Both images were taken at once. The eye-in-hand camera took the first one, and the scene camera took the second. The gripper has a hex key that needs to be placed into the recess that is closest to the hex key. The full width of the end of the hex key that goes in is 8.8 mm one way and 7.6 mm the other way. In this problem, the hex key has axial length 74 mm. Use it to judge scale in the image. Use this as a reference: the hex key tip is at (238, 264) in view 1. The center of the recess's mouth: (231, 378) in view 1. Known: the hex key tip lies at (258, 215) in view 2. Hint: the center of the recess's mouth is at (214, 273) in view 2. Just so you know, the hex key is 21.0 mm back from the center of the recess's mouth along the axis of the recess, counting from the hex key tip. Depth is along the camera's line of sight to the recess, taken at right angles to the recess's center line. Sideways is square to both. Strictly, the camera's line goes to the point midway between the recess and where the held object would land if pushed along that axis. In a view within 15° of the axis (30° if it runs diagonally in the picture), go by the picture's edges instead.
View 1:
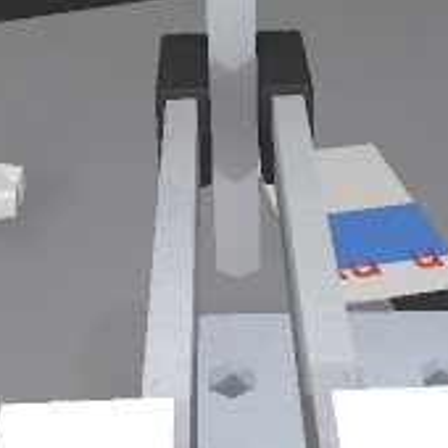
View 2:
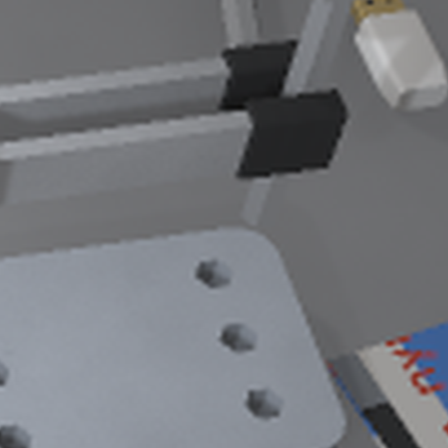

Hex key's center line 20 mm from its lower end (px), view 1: (235, 167)
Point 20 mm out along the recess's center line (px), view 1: (231, 287)
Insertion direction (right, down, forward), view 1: [0.00, 0.94, 0.35]
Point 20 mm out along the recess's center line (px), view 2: (235, 217)
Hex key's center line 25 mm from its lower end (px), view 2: (285, 137)
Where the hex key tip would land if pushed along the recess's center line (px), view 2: (236, 275)
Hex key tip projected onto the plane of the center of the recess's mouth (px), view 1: (237, 358)

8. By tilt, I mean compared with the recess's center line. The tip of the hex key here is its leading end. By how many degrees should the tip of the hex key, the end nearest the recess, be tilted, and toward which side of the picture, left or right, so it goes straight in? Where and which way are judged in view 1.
2° to the left

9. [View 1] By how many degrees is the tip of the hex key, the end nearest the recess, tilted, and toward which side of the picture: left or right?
2° to the right

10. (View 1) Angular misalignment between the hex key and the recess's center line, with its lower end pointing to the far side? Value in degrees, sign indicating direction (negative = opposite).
+1

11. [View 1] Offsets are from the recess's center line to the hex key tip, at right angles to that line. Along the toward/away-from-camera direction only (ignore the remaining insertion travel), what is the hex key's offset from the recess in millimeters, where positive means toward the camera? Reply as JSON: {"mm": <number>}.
{"mm": -5.0}

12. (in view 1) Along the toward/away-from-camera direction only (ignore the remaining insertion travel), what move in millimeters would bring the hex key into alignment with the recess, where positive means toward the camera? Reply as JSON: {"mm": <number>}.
{"mm": 5.0}

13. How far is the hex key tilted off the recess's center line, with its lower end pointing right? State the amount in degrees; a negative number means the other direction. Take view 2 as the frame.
+1
